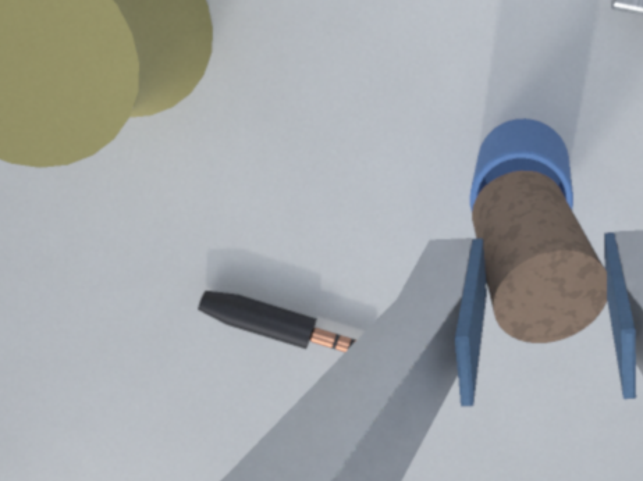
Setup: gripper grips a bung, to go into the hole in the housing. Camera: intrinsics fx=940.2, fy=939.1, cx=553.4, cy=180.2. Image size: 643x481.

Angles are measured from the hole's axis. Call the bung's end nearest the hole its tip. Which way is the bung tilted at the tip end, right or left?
Left
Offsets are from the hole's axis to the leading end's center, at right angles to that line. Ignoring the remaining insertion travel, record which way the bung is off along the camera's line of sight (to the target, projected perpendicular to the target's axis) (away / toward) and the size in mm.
Toward, 7.4 mm
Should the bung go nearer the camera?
No
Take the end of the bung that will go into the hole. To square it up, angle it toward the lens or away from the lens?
Away from the lens
